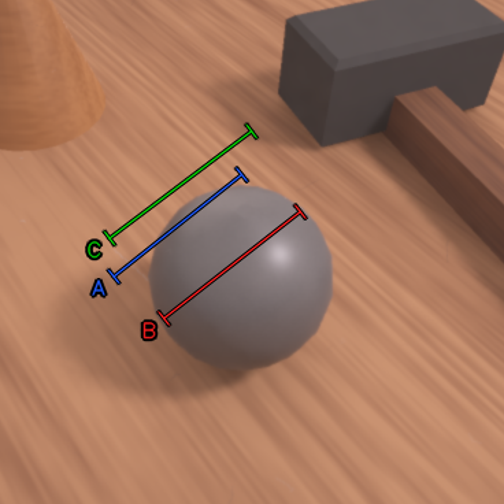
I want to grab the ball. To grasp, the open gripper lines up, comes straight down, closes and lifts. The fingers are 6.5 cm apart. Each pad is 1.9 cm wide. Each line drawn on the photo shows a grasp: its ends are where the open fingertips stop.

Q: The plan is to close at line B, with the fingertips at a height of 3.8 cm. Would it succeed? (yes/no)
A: yes
